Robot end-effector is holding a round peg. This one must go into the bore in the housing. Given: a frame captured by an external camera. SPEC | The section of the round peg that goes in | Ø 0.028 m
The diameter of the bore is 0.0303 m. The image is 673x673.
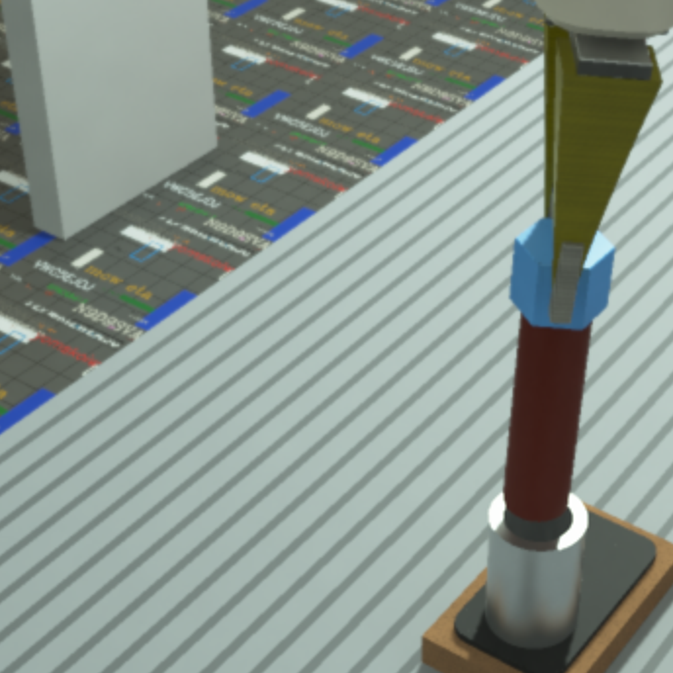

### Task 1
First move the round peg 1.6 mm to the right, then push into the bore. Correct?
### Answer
Not yet. Tilt the round peg's top 2 degrees to the left, pivoting on its tip. Then make that move, and push it straight in.
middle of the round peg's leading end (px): (535, 502)
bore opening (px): (538, 516)
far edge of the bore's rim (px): (539, 492)
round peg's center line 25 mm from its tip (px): (540, 456)
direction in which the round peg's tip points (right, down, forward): [-0.08, 0.83, 0.55]
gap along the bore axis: 8.3 mm
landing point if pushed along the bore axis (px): (534, 516)
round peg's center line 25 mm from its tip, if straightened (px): (538, 456)
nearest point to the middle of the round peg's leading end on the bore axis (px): (539, 502)
